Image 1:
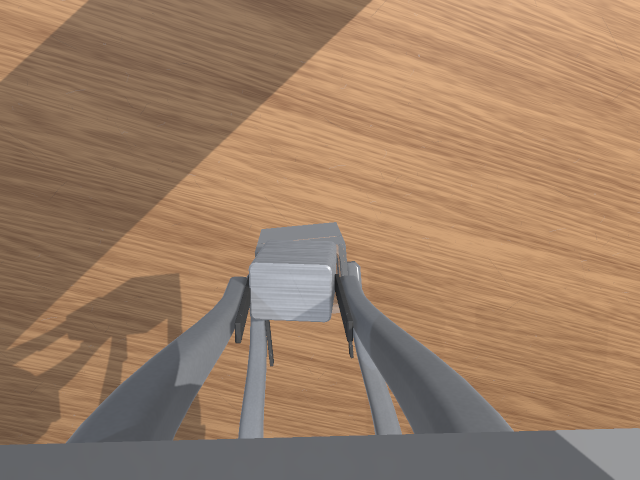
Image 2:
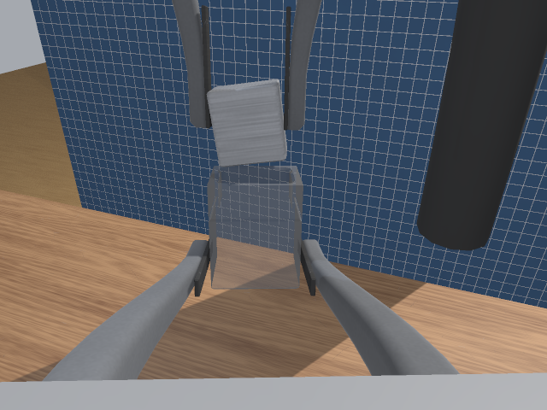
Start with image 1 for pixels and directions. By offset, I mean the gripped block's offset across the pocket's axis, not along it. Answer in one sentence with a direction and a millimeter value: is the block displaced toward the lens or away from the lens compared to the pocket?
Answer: It is displaced 7 mm toward the lens.

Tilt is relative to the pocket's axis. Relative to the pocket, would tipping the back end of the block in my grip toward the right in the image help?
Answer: Yes

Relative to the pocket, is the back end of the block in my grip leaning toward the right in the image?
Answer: No

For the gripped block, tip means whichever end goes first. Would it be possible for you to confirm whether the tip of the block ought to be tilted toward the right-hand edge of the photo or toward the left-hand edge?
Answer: It ought to be tilted toward the left-hand edge.

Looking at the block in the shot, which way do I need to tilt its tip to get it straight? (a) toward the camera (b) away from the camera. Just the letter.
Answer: b

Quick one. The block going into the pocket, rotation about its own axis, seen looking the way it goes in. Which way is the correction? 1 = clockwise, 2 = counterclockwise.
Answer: 2

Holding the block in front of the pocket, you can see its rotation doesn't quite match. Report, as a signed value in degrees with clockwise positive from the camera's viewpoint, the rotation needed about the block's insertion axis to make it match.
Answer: -5 degrees
